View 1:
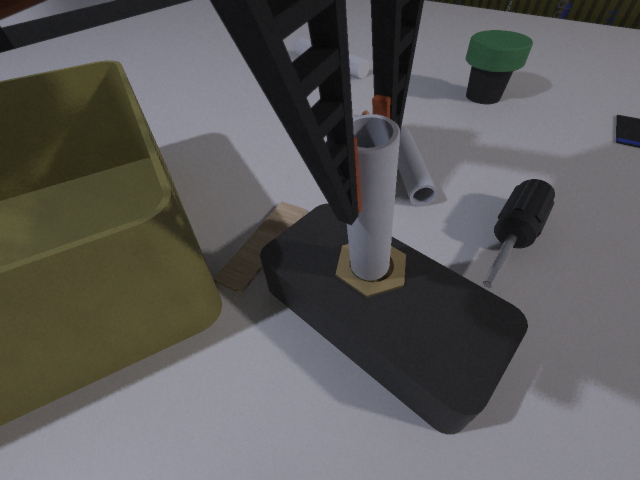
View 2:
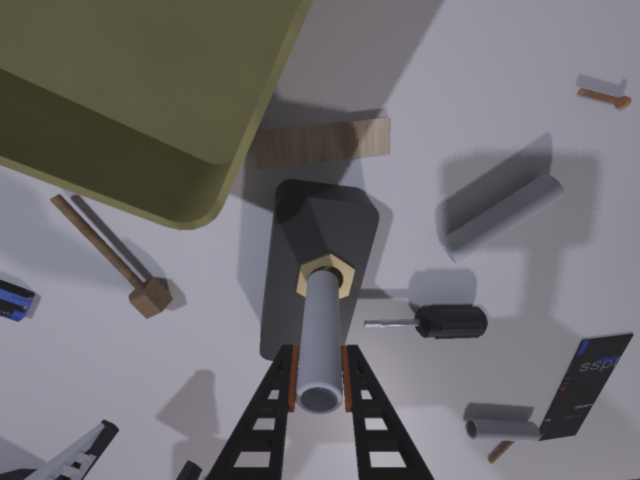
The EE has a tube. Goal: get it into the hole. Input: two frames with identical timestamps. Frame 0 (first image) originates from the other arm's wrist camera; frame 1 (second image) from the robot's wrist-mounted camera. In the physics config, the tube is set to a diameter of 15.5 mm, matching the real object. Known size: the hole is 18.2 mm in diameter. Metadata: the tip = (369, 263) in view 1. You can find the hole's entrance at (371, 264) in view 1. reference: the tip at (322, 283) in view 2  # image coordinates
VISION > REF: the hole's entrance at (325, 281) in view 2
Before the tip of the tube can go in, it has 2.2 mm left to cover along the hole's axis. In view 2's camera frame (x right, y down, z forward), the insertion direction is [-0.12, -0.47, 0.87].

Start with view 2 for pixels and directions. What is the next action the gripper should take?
Swing the tube's tail end 8° right and 2° away from the camera, pivoting on its tip. Move the tube 2 mm right. Then guide it straight in.
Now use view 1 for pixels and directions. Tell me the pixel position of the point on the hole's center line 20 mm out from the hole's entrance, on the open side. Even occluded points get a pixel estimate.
(375, 230)
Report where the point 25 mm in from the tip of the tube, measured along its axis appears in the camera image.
(369, 225)
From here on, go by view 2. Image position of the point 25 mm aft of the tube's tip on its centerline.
(321, 318)
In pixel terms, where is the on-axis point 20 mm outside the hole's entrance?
(331, 307)
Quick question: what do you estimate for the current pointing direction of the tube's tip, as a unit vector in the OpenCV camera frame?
[0.03, -0.47, 0.88]
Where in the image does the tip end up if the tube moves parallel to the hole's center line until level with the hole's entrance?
(322, 281)
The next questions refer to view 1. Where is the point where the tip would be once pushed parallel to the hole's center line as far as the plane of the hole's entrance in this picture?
(369, 266)
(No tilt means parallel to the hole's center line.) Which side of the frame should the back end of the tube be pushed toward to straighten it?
Right
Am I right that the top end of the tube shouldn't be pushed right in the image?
No
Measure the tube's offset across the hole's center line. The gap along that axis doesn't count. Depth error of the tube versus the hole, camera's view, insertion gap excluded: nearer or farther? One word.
nearer
